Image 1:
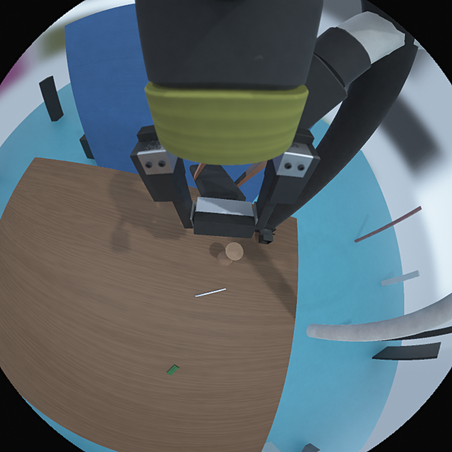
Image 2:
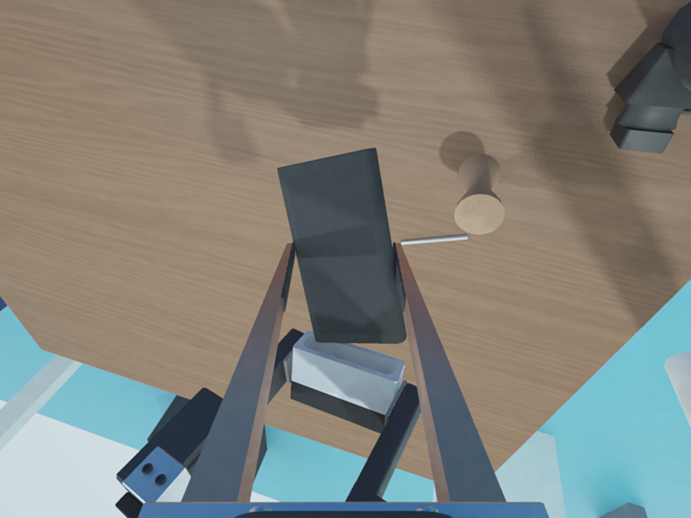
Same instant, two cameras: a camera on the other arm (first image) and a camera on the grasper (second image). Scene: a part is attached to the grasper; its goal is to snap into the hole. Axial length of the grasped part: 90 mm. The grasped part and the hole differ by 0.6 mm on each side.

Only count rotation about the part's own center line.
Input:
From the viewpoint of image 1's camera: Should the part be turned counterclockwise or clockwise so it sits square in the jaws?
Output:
Clockwise
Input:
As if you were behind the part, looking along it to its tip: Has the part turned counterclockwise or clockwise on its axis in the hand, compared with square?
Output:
Clockwise
